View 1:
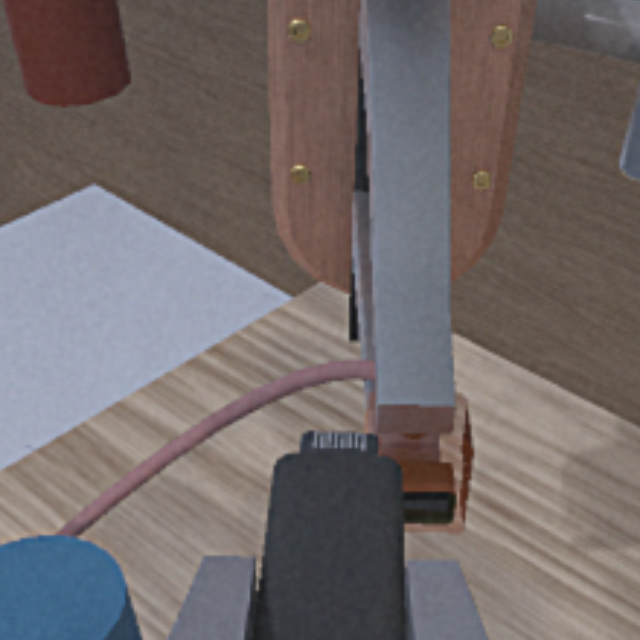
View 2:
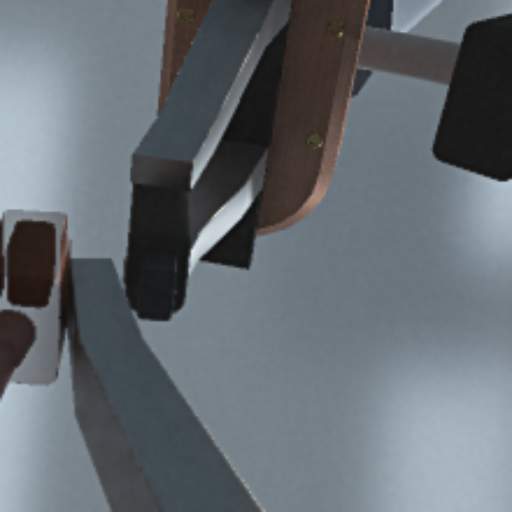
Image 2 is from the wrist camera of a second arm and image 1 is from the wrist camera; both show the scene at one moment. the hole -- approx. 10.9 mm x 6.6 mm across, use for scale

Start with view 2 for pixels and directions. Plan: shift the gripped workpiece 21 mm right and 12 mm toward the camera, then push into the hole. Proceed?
Not yet. That move goes the wrong way. Shift the gripped workpiece 21 mm left and 12 mm toward the camera. Then guide it straight in.
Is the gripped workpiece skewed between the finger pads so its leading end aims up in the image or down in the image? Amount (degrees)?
1° up
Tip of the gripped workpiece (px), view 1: [339, 450]
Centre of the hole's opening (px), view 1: [421, 508]
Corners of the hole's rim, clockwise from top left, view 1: [388, 490], [457, 492], [453, 525], [385, 523]
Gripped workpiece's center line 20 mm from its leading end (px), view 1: [334, 544]
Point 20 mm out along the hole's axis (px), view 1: [427, 593]
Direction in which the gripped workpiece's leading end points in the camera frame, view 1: [0.03, -0.70, 0.72]
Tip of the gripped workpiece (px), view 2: [156, 295]
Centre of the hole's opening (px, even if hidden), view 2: [34, 252]
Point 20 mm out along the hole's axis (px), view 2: [50, 201]
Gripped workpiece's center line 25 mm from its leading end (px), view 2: [157, 236]
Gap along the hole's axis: 13 mm
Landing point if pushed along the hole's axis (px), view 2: [154, 333]
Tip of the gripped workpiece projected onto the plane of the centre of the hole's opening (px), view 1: [340, 398]
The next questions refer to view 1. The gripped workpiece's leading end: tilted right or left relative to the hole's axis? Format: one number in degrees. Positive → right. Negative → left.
1
